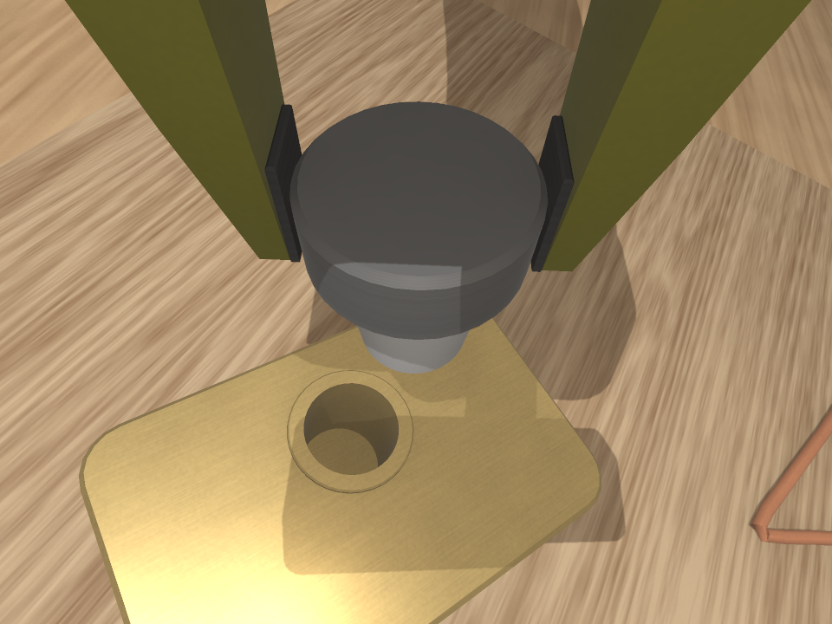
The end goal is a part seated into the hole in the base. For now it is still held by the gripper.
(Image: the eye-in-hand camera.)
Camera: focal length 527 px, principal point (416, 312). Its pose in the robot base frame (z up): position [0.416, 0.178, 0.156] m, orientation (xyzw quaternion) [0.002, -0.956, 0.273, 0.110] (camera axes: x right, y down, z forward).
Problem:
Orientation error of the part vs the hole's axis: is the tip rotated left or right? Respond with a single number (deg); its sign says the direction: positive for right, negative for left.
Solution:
10
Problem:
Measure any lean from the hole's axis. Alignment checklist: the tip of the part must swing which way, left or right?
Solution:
left
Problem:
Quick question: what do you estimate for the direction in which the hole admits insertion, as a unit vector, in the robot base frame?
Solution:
[0.00, 0.00, -1.00]
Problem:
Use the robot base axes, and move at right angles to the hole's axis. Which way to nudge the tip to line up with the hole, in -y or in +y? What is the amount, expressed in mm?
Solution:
+y, 3 mm
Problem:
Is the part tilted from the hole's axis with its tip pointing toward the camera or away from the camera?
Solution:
away
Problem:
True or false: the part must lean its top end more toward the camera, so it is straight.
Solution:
False
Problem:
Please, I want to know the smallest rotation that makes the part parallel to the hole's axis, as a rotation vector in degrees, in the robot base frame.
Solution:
[-1, -11, 0]
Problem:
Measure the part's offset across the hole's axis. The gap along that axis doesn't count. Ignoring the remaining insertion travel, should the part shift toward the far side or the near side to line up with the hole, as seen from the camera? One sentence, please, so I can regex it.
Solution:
It should shift toward the near side.
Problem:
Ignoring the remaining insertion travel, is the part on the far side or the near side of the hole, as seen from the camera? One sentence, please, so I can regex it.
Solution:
It is on the far side.
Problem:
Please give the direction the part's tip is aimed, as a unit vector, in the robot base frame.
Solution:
[-0.19, 0.01, -0.98]
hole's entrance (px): (352, 426)
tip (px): (413, 325)
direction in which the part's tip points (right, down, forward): [-0.02, 0.53, 0.85]
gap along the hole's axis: 42 mm
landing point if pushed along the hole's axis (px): (376, 416)
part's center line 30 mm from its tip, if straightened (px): (465, 201)
